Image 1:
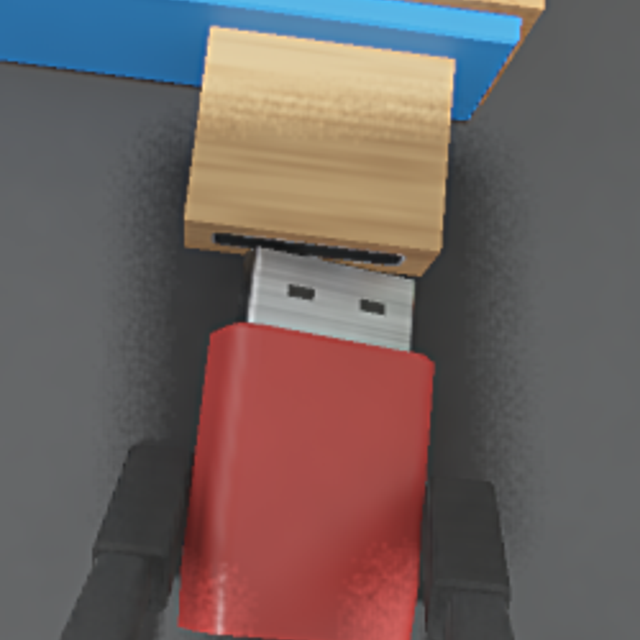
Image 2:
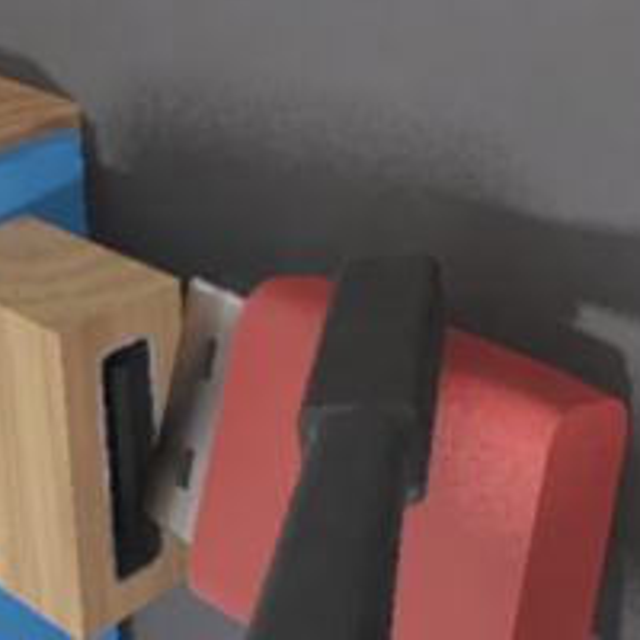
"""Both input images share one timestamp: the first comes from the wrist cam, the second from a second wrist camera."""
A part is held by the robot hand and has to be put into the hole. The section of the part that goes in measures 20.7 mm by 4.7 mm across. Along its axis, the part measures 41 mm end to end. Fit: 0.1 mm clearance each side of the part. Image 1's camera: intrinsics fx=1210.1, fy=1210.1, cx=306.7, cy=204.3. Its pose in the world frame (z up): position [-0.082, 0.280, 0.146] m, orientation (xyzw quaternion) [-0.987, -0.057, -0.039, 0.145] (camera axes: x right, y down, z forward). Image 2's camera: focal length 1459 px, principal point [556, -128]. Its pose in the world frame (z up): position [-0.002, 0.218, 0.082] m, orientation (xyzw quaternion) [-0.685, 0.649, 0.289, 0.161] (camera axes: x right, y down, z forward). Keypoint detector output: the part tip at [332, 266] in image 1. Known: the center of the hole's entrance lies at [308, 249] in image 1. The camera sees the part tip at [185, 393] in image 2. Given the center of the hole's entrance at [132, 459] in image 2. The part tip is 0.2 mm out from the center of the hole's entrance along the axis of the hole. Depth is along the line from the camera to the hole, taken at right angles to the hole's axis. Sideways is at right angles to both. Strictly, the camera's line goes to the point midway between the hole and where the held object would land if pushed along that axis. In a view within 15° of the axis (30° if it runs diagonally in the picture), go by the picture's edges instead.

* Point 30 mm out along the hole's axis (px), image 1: [278, 524]
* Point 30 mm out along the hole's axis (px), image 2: [390, 602]
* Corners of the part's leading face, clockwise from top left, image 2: [189, 275], [230, 273], [180, 509], [138, 519]
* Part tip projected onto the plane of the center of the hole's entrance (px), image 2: [184, 393]
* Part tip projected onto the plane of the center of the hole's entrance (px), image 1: [332, 264]

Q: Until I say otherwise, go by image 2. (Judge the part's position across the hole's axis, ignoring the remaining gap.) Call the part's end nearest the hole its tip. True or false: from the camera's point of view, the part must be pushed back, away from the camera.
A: False

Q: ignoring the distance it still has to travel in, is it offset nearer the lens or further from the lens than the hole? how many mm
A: further from the lens, 2 mm

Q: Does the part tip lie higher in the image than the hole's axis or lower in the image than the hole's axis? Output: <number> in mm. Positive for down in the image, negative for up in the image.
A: -6

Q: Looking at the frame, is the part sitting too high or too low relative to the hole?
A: Too high

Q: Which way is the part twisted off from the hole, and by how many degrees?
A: Clockwise, 19°

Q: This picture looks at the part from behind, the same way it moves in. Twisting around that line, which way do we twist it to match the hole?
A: Counterclockwise.

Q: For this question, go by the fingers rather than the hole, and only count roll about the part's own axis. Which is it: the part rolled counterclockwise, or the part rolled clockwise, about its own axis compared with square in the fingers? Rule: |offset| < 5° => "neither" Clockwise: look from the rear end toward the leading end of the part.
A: Clockwise

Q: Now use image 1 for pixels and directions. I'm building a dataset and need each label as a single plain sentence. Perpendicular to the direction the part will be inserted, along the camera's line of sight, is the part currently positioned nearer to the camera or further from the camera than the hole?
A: It is positioned further from the camera.
